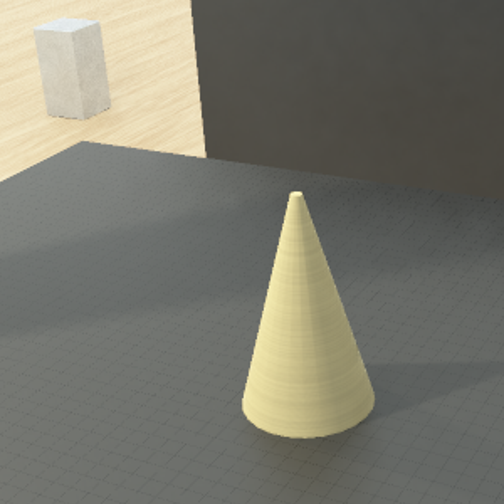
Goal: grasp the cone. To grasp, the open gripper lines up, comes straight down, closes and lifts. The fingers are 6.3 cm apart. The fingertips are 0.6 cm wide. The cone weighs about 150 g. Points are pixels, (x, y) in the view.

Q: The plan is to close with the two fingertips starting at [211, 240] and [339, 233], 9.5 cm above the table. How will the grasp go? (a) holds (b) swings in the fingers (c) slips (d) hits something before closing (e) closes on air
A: a
